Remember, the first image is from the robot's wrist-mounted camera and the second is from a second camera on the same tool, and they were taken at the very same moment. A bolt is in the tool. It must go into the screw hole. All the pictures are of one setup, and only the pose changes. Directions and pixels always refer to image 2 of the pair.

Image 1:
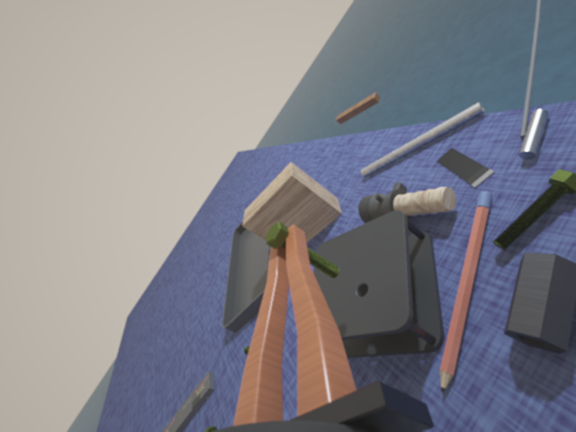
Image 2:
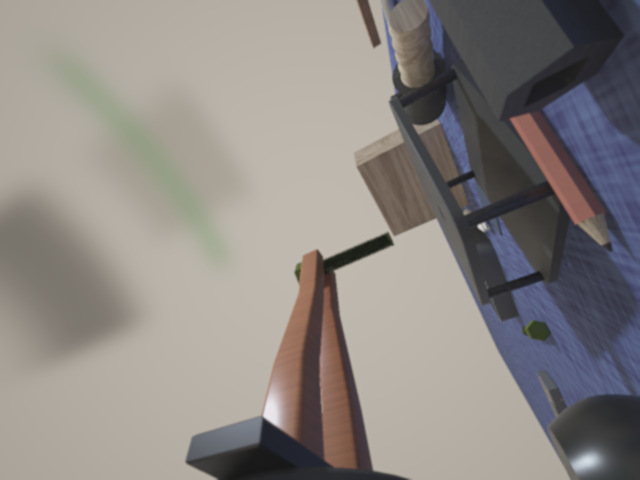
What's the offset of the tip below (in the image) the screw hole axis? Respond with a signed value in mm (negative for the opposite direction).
0.0

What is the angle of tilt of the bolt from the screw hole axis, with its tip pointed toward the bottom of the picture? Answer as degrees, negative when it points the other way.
0

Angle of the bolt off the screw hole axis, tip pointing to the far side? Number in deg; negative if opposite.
0
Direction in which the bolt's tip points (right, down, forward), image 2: [0.86, -0.40, -0.30]
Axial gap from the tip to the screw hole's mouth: 24.9 mm

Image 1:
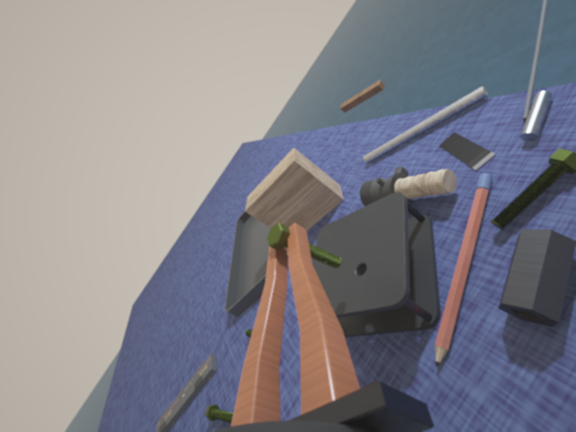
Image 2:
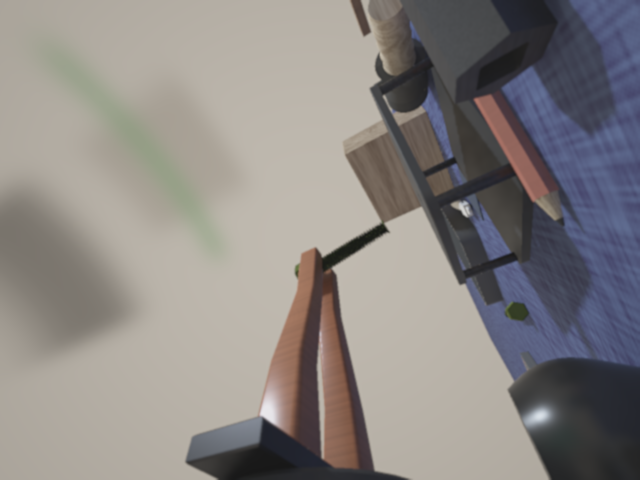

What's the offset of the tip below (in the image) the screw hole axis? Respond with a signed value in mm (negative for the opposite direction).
5.1

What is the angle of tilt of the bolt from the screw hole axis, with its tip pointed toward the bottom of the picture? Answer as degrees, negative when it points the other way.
-8

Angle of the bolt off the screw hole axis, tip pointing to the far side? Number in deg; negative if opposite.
6
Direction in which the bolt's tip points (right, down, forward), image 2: [0.83, -0.52, -0.19]
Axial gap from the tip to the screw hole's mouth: 19.5 mm

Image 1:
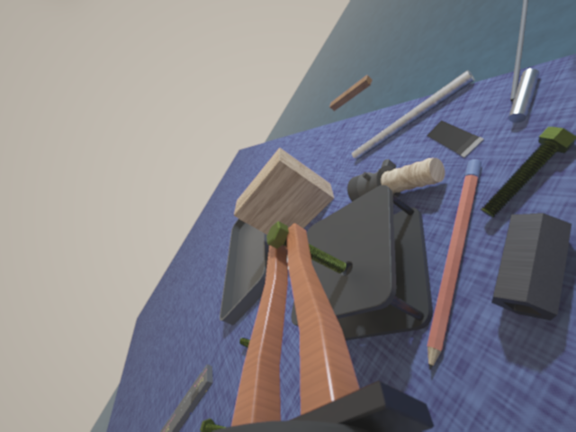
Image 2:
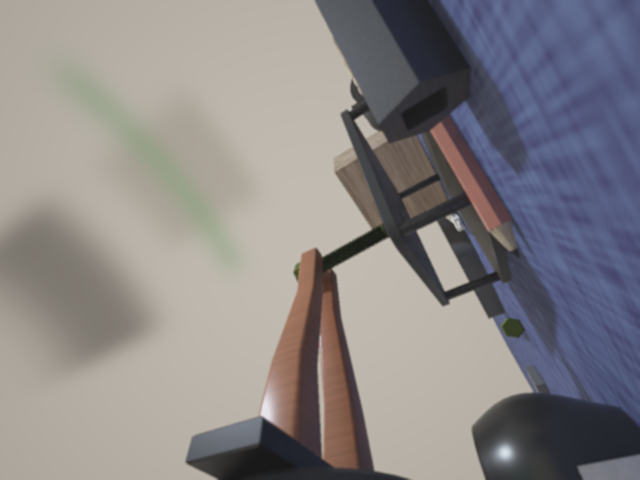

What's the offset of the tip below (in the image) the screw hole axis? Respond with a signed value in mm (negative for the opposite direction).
1.4

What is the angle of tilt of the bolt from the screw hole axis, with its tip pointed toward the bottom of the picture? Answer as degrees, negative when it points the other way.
-3

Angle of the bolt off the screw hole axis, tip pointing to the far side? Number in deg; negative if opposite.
-2
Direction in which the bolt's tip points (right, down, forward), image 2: [0.80, -0.48, -0.36]
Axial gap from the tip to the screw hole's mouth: 4.9 mm
